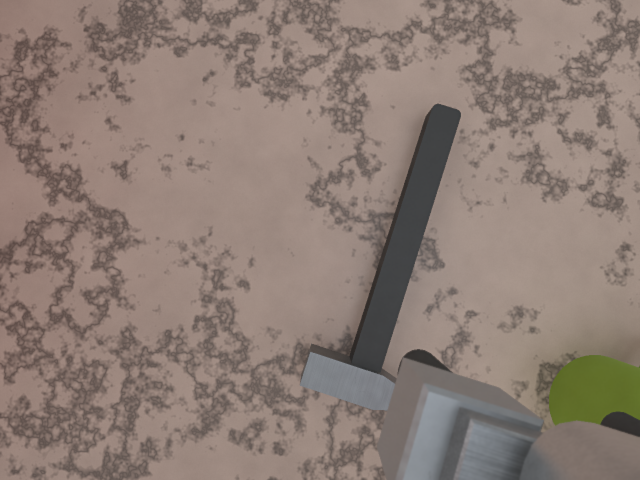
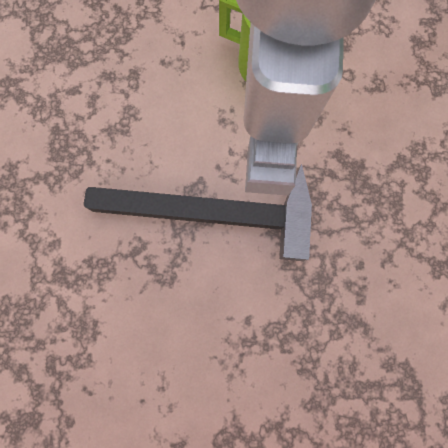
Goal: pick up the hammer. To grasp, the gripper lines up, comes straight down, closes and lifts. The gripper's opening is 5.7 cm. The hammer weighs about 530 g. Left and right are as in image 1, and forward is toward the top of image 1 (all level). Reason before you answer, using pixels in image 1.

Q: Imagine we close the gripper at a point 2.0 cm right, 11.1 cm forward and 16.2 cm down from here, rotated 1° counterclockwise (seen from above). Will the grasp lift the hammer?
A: Open fingertips: (394, 170) and (463, 189)
Their height above the table: 2.2 cm
Way in: clear.
Between the pads: nothing. They close 0.2 cm short of it.
Answer: No
